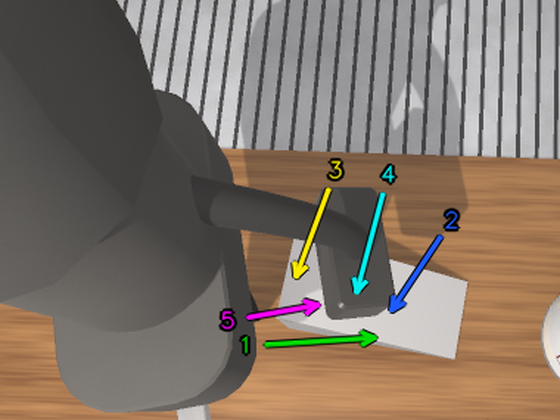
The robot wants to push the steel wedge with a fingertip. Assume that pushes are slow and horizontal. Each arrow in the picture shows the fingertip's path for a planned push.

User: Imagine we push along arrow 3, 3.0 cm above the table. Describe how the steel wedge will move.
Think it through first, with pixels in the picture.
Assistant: The push goes from [328, 189] to [296, 276].
In the picture, it goes mostly down.
The center of mass is at [353, 296]. Projected to the push's height, it's at [352, 291].
The push's line passes left of the center of mass.
Pushing down, left of the center of mass, turns it counterclockwise.
Answer: It slides, and turns counterclockwise by about 25° (seen from above).
